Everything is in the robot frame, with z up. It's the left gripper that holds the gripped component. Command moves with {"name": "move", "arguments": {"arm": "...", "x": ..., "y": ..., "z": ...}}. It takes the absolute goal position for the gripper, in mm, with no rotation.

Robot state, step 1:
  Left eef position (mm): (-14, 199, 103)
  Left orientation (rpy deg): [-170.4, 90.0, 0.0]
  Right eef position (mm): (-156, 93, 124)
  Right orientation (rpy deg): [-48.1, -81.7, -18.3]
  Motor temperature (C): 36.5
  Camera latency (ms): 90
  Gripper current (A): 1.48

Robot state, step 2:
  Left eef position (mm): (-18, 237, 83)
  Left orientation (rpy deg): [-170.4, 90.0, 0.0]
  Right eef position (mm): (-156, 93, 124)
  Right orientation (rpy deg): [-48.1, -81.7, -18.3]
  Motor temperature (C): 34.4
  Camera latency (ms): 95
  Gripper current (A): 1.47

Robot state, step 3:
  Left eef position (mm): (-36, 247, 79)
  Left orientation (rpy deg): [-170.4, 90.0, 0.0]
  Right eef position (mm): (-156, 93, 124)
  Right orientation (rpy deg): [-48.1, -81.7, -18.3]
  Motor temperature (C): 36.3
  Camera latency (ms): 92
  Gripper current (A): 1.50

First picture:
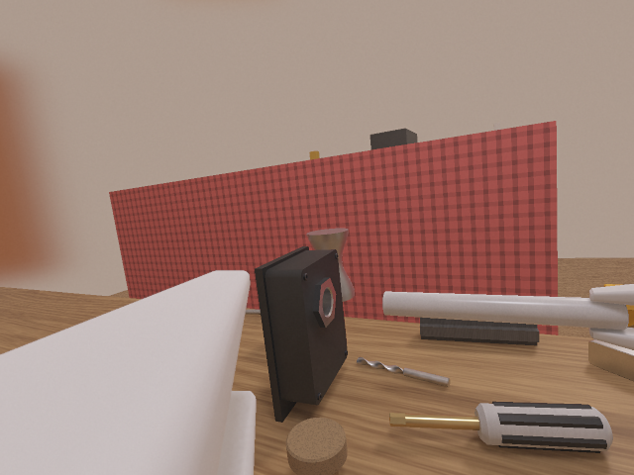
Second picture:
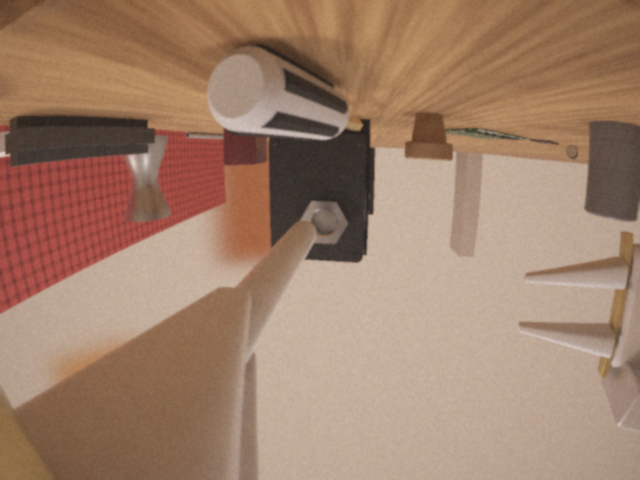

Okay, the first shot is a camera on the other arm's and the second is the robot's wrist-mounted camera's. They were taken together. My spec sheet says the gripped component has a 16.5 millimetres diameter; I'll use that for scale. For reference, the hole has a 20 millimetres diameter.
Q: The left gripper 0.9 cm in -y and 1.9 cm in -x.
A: {"name": "move", "arguments": {"arm": "left", "x": -55, "y": 238, "z": 79}}

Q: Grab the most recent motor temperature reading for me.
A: 36.3 C
